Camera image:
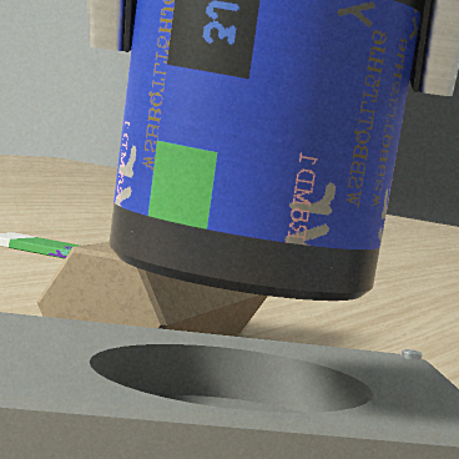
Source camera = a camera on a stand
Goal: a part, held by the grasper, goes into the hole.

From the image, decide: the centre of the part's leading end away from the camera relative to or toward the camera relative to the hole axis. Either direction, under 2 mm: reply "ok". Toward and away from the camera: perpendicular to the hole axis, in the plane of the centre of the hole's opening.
Toward
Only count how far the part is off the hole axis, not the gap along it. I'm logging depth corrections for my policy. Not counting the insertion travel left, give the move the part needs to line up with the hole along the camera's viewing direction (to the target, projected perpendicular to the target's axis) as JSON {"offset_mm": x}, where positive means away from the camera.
{"offset_mm": 8.6}
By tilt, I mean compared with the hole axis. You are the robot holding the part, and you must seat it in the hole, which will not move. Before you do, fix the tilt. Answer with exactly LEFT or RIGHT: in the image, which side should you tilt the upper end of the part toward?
LEFT
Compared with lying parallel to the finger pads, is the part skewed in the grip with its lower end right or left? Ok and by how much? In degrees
Left, 2.6°
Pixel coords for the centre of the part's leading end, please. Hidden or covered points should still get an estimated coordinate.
x=242, y=274
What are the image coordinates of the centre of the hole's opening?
x=233, y=375
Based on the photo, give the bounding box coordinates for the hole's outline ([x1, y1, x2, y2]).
[90, 344, 372, 412]
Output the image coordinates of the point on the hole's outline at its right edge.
x=372, y=392
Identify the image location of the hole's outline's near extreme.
x=230, y=408
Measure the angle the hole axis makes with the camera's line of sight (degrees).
77.8°
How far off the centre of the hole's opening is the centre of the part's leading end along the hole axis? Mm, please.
22.7 mm
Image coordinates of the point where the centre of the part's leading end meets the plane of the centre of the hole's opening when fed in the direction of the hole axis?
x=229, y=383
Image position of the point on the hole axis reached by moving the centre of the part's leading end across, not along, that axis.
x=245, y=269
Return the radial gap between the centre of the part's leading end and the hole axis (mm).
8.6 mm
